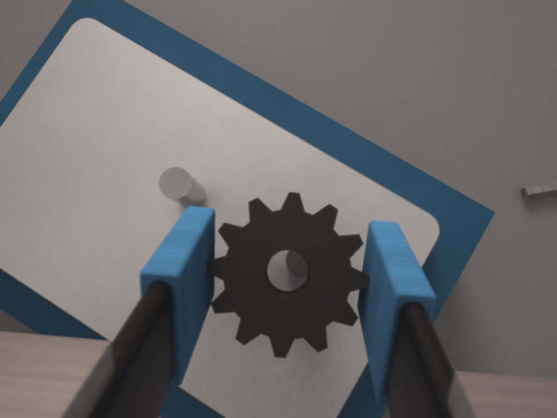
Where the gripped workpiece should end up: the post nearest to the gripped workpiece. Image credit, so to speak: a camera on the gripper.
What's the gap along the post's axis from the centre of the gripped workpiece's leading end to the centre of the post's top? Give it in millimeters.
Can't tell exactly when looking along the axis: probably 1 to 14 mm. A look from the side would settle it.
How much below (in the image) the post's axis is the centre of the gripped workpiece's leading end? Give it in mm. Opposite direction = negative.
3
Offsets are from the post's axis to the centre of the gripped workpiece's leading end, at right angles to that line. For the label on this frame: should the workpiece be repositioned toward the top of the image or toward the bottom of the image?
Top
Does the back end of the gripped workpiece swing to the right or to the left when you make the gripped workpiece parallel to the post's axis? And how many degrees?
0°
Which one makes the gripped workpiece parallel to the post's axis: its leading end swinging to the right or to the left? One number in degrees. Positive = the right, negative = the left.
0
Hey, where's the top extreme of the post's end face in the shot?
(302, 243)
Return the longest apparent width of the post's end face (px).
34
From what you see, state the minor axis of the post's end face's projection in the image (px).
34
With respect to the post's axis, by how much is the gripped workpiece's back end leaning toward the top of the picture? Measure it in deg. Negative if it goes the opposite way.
-3
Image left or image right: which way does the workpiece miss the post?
Image left
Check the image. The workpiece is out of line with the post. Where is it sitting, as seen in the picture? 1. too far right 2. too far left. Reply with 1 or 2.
2
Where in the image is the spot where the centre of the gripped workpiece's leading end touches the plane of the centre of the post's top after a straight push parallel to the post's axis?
(288, 270)
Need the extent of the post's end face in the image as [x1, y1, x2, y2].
[285, 243, 319, 277]
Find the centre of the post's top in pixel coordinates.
(302, 260)
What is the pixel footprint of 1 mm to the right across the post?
3.5
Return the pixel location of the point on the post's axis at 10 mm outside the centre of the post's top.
(303, 259)
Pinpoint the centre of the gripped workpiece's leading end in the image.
(287, 270)
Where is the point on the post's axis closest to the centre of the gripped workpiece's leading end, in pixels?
(303, 259)
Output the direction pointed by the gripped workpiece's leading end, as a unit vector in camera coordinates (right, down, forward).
[0.02, 0.09, 1.00]
